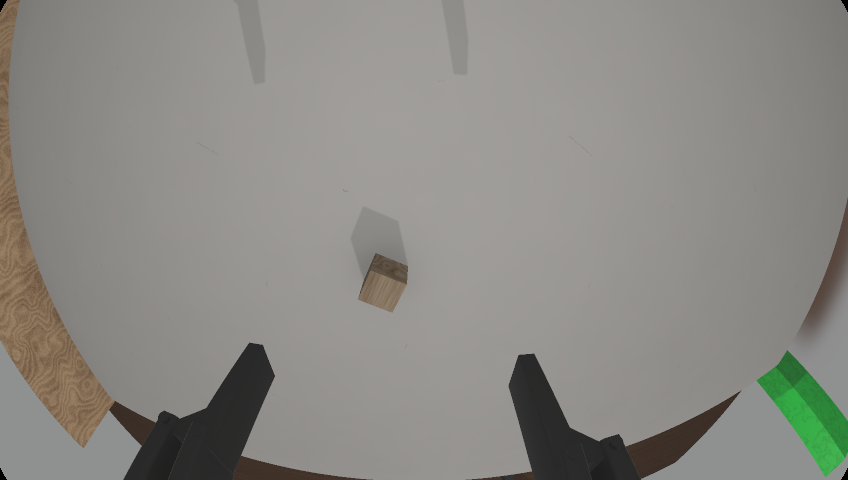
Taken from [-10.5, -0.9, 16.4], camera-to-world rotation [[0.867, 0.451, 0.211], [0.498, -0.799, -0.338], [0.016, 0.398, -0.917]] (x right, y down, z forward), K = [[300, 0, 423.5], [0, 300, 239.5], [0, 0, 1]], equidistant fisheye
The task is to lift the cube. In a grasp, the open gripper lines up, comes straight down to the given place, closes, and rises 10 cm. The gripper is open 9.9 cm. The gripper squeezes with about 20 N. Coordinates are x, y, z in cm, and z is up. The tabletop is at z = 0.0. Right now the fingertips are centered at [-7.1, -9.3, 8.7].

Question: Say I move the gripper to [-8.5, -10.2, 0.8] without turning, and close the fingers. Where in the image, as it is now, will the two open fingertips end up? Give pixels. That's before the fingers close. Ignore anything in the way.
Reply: [295, 271] and [453, 276]

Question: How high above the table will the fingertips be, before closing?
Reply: 0.8 cm

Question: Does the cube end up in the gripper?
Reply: Yes

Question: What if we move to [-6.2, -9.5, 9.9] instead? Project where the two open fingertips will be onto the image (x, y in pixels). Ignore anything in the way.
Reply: [279, 396] and [533, 403]

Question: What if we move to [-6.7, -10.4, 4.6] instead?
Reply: [301, 323] and [487, 329]

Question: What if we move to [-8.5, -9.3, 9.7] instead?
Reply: [231, 363] and [492, 382]

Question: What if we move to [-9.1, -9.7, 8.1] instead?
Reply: [234, 336] and [466, 353]
